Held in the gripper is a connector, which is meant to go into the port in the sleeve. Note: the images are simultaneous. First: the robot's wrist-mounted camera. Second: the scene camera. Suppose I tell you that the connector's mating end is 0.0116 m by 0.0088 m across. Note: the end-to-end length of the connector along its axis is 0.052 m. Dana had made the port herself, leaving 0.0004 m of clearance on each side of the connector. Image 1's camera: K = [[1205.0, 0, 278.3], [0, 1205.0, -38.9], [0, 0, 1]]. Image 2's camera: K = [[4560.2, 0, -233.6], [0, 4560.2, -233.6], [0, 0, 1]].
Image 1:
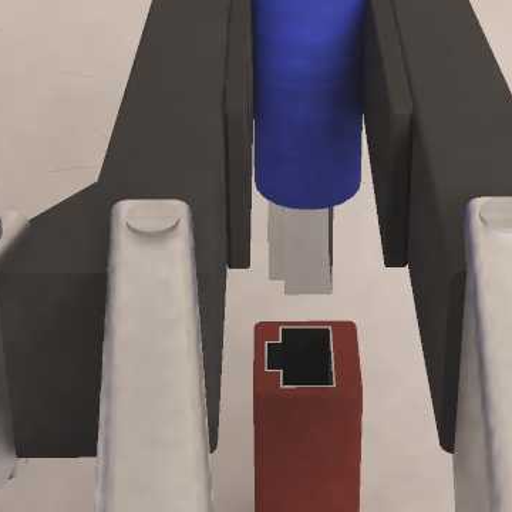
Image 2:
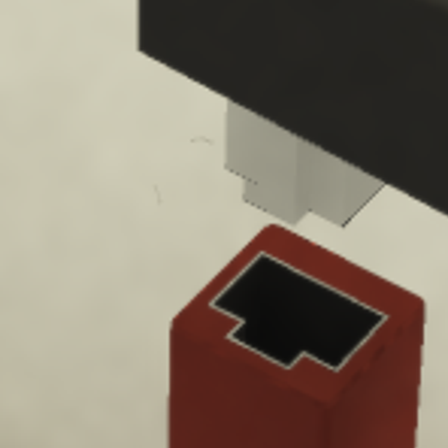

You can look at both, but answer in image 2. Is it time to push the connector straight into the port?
Yes. It's lined up and straight, so push it straight in.
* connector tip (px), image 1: [307, 269]
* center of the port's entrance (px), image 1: [306, 356]
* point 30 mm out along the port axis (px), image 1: [307, 185]
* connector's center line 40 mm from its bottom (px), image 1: [308, 18]
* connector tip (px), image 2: [305, 177]
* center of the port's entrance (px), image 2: [298, 311]
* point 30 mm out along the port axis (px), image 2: [310, 50]
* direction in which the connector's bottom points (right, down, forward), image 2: [0.04, 0.78, 0.63]
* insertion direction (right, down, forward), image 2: [0.04, 0.78, 0.63]
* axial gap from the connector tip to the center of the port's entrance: 16 mm
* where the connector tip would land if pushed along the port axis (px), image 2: [299, 311]
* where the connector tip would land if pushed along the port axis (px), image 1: [306, 356]

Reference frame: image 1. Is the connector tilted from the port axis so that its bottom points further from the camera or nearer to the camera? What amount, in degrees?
0°
